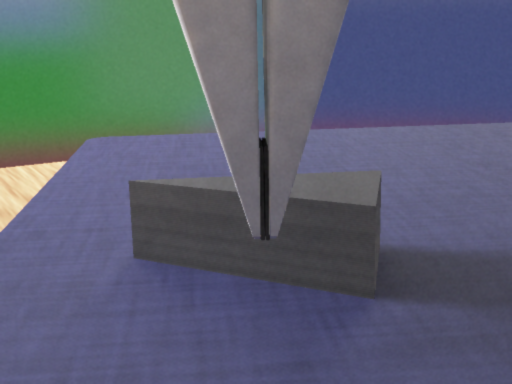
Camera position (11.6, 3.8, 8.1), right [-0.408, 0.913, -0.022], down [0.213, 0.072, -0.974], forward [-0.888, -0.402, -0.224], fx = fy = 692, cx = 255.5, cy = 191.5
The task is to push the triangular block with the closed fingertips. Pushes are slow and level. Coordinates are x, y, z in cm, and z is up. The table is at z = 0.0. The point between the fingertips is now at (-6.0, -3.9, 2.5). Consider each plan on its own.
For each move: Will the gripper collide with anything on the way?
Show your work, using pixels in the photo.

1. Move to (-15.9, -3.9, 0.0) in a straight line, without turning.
Path of the gripper's tip: (264, 232) to (359, 226)
Height above the table: 2.5 cm to 0.0 cm
After 1.3 cm, a finger hits the triangular block at (295, 197).
Answer: Yes

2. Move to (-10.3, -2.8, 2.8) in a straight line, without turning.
Path of the gripper's tip: (264, 232) to (344, 190)
Height above the table: 2.5 cm to 2.8 cm
After 1.5 cm, a finger hits the triangular block at (303, 198).
Answer: Yes
